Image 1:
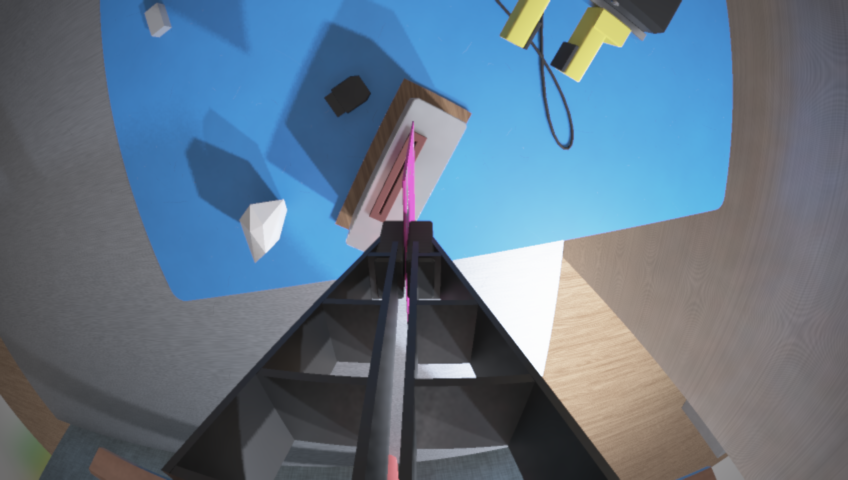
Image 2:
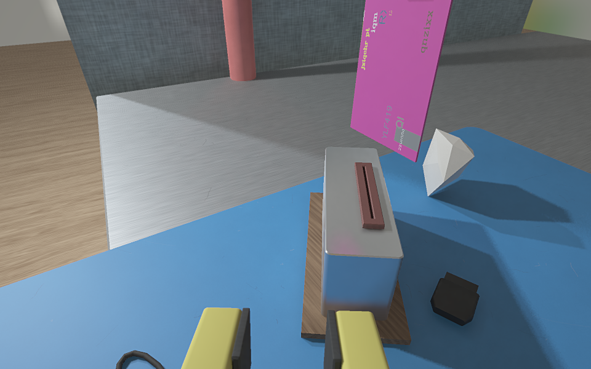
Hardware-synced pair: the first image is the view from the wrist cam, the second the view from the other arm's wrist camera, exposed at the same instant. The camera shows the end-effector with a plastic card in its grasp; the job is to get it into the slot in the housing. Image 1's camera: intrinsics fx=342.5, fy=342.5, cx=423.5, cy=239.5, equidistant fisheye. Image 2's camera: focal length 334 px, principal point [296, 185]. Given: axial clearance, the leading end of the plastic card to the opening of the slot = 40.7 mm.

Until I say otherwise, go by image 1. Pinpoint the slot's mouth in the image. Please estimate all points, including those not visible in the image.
[397, 178]
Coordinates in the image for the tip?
[413, 170]
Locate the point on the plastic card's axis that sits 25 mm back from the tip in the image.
[412, 188]
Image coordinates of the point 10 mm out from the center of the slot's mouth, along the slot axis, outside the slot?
[397, 182]
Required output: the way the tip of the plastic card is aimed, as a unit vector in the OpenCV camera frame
[0.00, -0.51, 0.86]
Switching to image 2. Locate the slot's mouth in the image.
[367, 189]
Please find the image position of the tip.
[379, 142]
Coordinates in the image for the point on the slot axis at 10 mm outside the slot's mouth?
[370, 175]
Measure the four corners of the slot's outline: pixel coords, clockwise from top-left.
[363, 166], [365, 166], [374, 216], [371, 216]
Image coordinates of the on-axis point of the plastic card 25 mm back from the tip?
[387, 92]
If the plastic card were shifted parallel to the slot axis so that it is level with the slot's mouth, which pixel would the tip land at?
[369, 205]
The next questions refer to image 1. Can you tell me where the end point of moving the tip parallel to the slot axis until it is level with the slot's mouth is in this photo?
[409, 157]
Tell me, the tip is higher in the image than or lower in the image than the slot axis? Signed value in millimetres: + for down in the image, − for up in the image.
-14
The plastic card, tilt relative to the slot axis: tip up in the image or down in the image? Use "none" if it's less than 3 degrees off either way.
Up
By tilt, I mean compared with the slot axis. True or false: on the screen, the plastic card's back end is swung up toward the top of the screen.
False
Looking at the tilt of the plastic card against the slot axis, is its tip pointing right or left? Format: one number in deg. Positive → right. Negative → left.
6
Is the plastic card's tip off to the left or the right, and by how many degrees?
The right, 6°
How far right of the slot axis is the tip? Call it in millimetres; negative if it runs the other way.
8
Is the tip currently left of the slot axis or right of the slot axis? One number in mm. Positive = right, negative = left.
8
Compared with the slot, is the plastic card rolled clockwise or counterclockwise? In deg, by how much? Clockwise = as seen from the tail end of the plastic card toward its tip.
28 degrees counterclockwise
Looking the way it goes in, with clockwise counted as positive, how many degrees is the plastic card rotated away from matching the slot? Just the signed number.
-28
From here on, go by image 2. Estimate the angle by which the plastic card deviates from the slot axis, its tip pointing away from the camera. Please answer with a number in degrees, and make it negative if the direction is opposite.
-9
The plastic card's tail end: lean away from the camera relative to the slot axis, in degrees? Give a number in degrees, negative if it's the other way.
9
